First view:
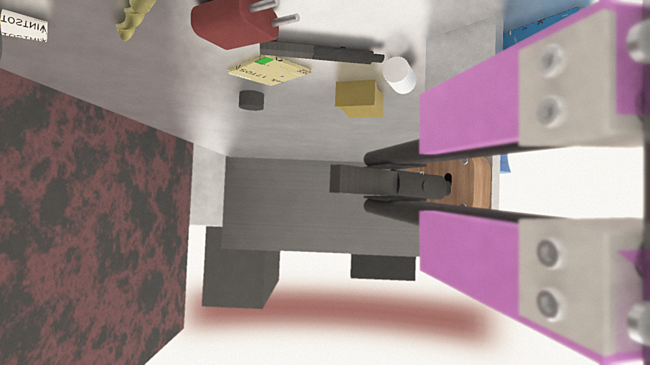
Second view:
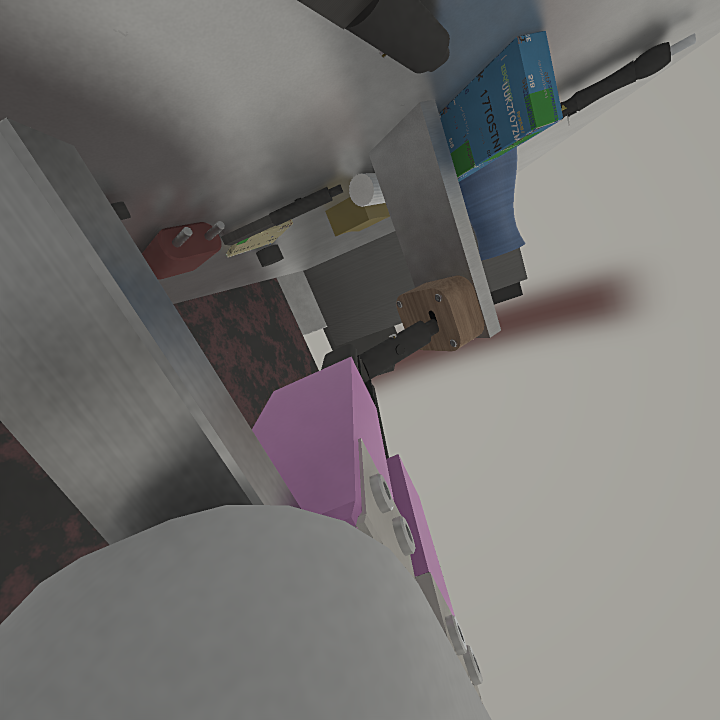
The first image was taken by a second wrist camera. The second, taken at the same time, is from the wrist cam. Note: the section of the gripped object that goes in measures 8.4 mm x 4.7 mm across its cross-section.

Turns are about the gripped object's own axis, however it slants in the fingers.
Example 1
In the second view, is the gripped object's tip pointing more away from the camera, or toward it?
Away

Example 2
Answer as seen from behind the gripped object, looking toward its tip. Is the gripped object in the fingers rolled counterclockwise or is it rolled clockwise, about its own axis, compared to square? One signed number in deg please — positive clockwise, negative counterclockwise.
0
